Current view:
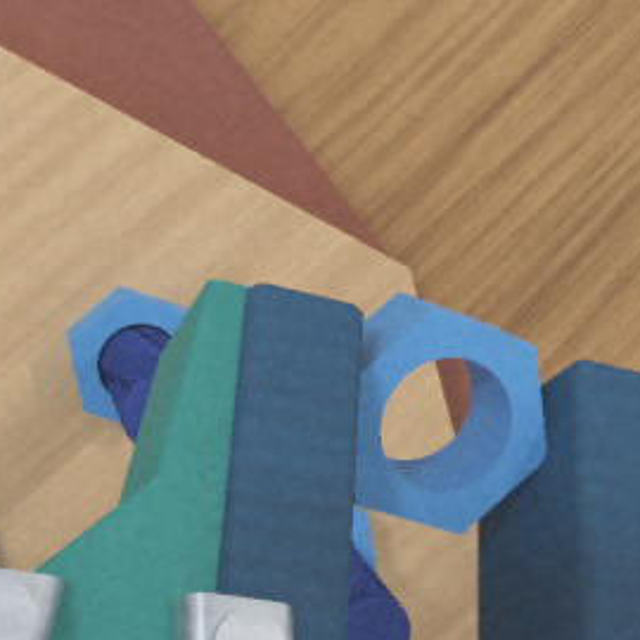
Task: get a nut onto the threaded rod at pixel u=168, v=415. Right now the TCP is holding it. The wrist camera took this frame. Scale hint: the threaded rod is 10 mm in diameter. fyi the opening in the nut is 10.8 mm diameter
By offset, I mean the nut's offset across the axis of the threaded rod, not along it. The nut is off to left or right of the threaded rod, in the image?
Right
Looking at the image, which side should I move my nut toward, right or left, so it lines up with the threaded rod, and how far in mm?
Left, 16 mm
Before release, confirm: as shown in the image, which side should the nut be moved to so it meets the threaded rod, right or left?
Left
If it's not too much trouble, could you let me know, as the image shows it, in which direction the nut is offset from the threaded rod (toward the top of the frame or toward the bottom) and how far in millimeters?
Toward the top of the frame, 9 mm
